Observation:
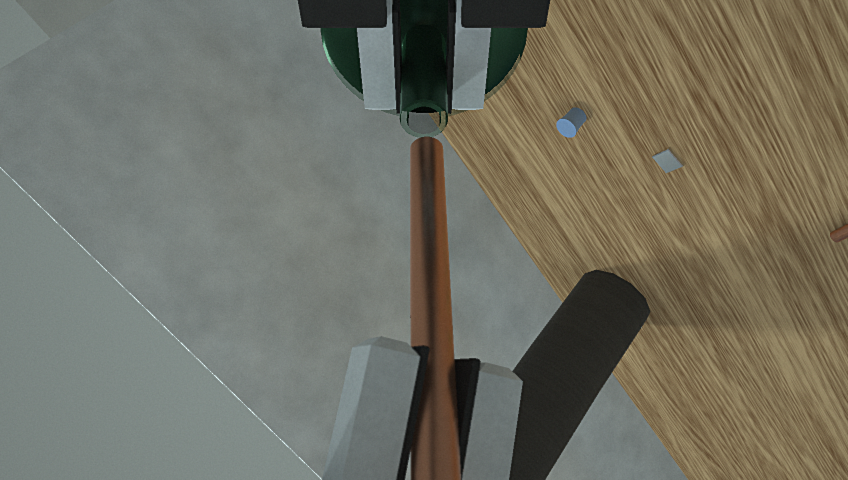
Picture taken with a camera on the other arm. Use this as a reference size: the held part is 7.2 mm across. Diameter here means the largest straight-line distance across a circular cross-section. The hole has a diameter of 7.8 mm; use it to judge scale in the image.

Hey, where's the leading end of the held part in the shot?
[426, 149]
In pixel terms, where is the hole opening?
[423, 120]
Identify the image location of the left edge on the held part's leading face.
[409, 149]
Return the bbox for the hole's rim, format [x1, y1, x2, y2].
[406, 106, 441, 133]
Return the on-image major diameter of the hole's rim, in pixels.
34 px
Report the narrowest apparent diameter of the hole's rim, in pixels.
27 px
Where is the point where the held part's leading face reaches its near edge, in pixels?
[426, 136]
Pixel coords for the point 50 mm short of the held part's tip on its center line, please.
[432, 358]
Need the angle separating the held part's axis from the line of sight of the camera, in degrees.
42.0 degrees
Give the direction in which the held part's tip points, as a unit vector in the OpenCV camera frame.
[-0.02, -0.77, 0.63]
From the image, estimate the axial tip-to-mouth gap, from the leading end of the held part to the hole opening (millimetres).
10.2 mm
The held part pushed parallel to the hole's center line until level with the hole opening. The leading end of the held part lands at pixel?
[426, 119]
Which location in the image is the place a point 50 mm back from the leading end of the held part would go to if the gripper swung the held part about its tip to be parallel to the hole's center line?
[427, 357]
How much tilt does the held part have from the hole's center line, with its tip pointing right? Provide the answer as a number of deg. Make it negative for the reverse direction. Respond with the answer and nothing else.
-1.0
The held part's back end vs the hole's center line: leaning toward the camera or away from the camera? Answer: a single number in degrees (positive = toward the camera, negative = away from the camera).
-0.4
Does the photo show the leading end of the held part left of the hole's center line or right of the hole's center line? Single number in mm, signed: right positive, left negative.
+0.6
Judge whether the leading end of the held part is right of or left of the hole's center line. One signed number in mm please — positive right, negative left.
+0.6
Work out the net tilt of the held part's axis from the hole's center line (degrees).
1.1 degrees
